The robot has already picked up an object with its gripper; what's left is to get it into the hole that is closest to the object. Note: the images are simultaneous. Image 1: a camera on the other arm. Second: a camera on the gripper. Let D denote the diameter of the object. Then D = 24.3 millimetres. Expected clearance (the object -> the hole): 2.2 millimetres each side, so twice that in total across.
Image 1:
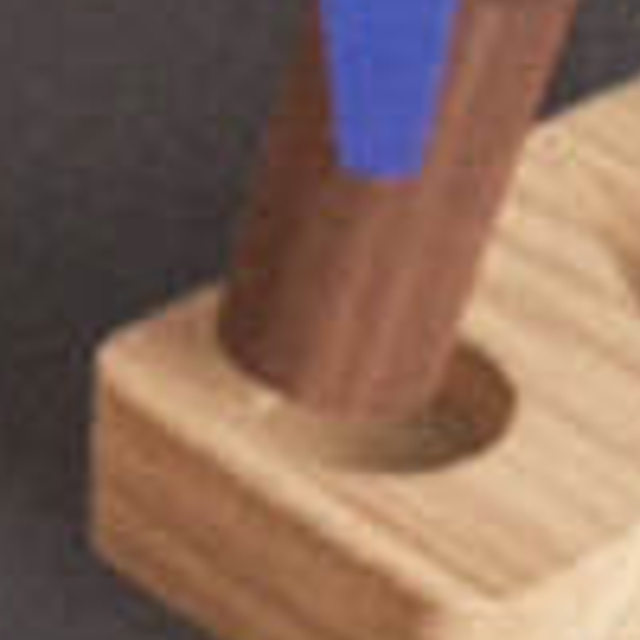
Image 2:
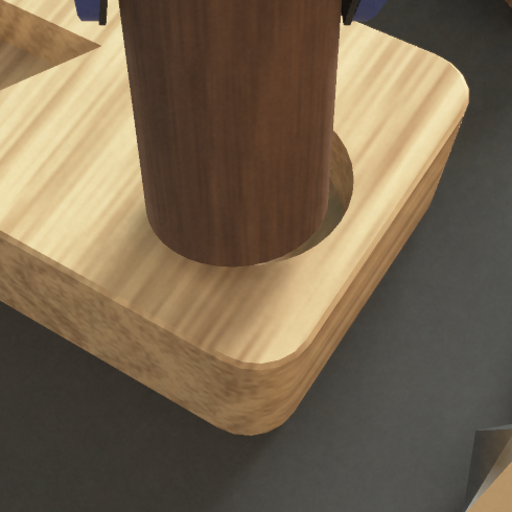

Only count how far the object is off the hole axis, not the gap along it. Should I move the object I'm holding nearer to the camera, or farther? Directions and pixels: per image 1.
I should move it nearer.
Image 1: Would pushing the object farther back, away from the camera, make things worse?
Yes
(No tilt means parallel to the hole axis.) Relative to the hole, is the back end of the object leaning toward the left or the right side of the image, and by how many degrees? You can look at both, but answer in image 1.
Toward the right side, 10 degrees
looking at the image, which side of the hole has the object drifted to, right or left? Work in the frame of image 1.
left
